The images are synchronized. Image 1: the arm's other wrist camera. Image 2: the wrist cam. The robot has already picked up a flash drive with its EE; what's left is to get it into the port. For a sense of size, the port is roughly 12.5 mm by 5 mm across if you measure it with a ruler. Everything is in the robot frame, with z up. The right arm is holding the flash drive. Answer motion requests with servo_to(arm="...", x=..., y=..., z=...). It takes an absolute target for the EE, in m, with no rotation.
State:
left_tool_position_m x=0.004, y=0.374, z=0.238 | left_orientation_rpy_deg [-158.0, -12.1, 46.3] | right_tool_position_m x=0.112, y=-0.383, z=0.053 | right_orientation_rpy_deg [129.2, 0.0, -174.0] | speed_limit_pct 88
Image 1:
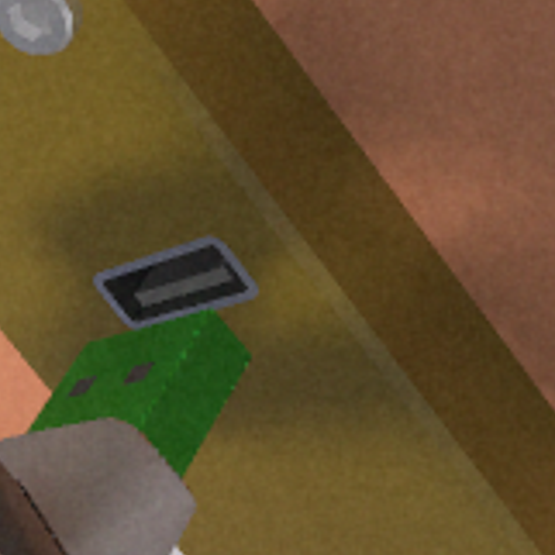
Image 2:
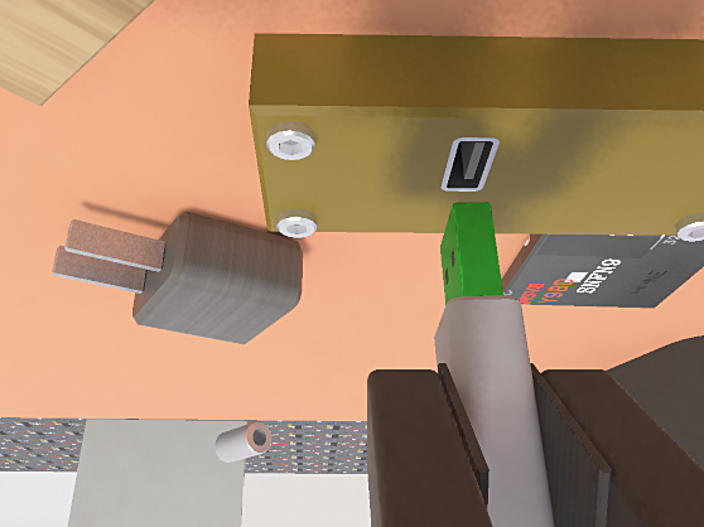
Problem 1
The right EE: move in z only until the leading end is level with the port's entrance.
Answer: servo_to(arm="right", x=0.112, y=-0.383, z=0.037)

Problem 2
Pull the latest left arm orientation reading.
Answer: [-158.0, -12.1, 46.3]
